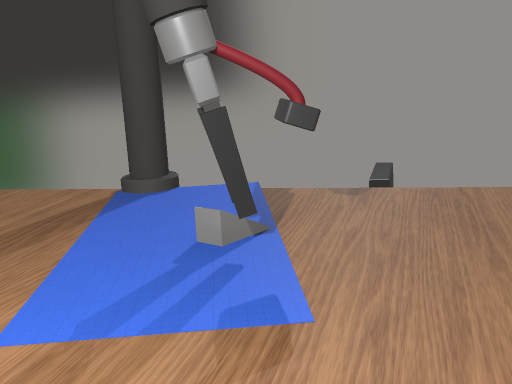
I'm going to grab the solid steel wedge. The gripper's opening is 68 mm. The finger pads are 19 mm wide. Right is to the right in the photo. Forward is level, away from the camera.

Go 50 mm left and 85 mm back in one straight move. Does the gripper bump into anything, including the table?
Yes.
